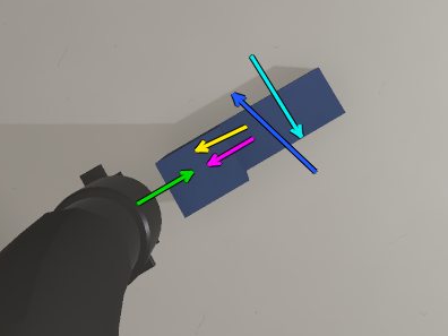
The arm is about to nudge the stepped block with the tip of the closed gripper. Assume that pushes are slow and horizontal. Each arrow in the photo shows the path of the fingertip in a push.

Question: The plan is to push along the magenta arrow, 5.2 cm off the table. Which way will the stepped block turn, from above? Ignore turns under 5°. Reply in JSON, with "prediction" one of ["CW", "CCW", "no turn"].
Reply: {"prediction": "no turn"}
